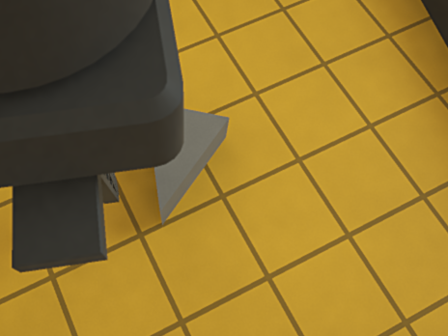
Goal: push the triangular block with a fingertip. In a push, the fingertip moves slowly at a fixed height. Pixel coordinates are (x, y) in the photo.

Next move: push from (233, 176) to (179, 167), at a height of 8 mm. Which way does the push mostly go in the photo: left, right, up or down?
left

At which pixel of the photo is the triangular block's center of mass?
(179, 150)

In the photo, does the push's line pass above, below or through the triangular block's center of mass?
Below it

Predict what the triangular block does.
It slides, and turns clockwise by about 15° (seen from above).
